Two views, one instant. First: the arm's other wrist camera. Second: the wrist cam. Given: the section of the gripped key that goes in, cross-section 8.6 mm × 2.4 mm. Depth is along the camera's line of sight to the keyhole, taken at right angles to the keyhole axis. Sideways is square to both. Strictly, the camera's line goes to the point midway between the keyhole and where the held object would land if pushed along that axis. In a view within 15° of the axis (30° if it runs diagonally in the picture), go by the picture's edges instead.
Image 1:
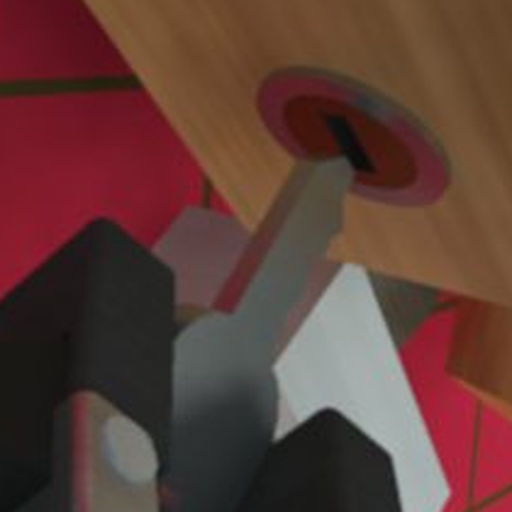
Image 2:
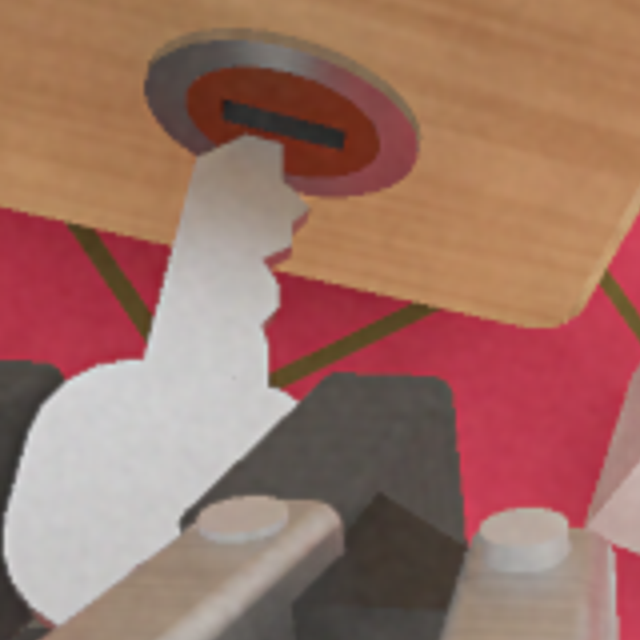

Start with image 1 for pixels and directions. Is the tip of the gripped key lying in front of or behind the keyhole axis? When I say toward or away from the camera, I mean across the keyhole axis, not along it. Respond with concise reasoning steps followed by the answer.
Image 1: tip at [339, 162], keyhole at [348, 143]
Image 2: tip at [263, 147], keyhole at [284, 125]
Let g be the gap along the axis, d the offset away from image 1's camera, and s the offset to the right in image 1
s ≈ 0.2 mm
In image 1 it looks 2.1 mm out along the axis: 0.89 g + 0.45 d = 2.1
In image 2 it looks -1.1 mm across the axis (right is positive): 0.83 d + 0.56 s = -1.1
Solving: g = 3.1 mm, d = -1.5 mm
So: In front

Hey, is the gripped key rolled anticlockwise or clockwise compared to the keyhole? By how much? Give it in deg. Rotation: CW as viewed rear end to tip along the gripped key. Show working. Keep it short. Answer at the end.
Across its tip, its midline runs from [329, 160] to [350, 165]
Matched to the keyhole, that would run from [329, 160] to [350, 165]
So it's rolled about 0°
So: 0 deg

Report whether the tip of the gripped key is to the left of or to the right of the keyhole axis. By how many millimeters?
Right, 0.2 mm

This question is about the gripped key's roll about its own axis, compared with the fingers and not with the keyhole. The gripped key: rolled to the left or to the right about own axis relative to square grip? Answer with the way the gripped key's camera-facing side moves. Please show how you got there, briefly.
Across its tip, its midline runs from [329, 160] to [350, 165]
Square in the fingers, that would run from [332, 164] to [347, 161]
So it's rolled about 25° to the right
So: Right
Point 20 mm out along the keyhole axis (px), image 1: [252, 315]
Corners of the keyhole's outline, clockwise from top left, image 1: [318, 111], [345, 116], [378, 174], [352, 168]
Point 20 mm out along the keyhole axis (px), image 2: [231, 355]
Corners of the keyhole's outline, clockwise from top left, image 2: [222, 97], [347, 130], [342, 150], [221, 119]
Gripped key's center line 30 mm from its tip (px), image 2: [176, 515]
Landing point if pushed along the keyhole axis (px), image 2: [271, 114]
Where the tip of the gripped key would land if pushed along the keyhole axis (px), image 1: [353, 138]

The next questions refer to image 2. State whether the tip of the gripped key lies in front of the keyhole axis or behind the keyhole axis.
In front

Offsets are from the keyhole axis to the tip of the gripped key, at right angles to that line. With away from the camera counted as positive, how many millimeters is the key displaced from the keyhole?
-0.9 mm
